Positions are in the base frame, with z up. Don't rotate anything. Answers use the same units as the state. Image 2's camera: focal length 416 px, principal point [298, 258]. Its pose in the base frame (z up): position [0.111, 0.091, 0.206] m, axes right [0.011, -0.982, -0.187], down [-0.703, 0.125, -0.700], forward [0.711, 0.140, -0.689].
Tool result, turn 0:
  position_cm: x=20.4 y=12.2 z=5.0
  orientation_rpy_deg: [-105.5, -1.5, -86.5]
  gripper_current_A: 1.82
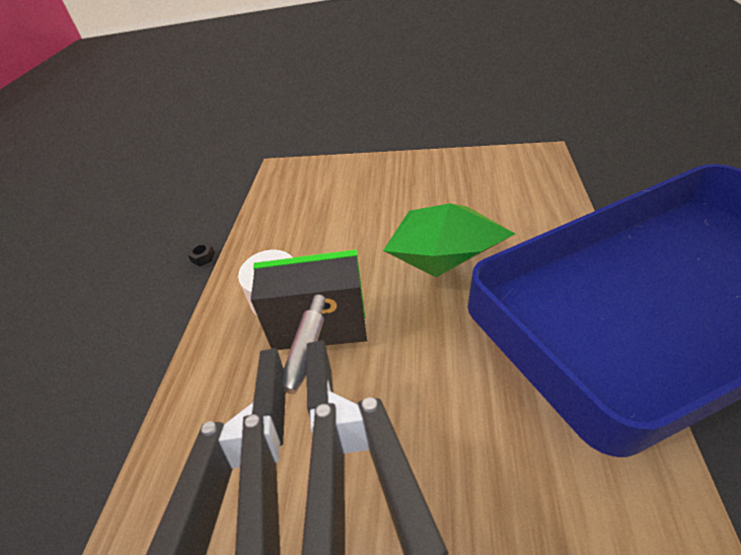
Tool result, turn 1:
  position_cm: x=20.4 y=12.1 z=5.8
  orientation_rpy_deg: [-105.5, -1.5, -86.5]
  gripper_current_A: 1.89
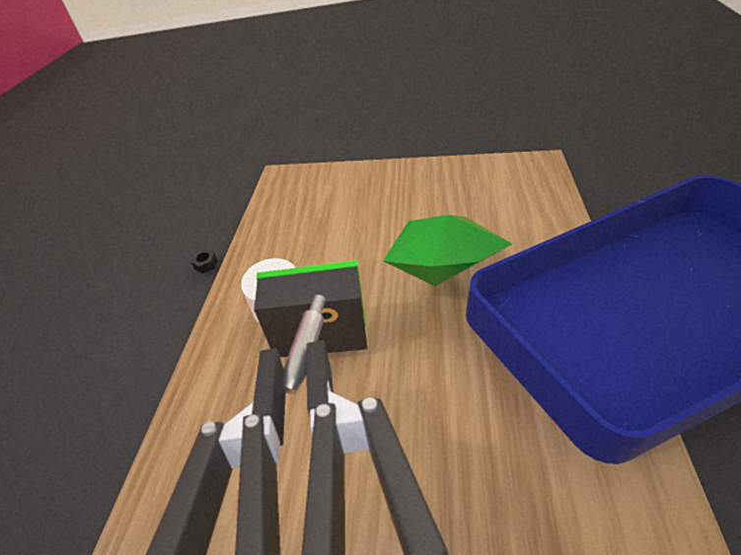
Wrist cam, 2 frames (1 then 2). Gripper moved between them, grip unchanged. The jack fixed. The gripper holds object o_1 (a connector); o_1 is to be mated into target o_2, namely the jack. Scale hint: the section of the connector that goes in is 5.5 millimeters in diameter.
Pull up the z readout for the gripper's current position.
5.8

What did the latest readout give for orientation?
[-105.5, -1.5, -86.5]

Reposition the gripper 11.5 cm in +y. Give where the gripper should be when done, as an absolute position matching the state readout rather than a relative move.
x=20.4 y=23.6 z=5.8
